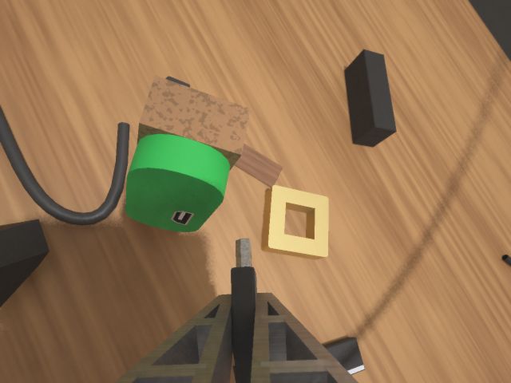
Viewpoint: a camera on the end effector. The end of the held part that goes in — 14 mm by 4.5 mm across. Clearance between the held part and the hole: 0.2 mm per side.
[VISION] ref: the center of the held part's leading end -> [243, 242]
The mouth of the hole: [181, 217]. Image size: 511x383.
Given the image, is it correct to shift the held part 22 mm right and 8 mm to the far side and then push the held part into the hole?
Not yet. That move goes the wrong way. Swing the held part's back end 11.1 deg left, pivoting on its tip. Twist it 22.3 deg clockwise, as seen from its back end. Move the held part 22 mm left and 8 mm to the far side. Then guide it straight in.
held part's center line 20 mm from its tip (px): [245, 306]
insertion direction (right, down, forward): [0.15, -0.91, 0.39]
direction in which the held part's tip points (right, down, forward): [-0.04, -0.94, 0.35]
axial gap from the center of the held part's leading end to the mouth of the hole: 7 mm
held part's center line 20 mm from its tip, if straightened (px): [232, 305]
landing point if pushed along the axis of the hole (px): [246, 223]
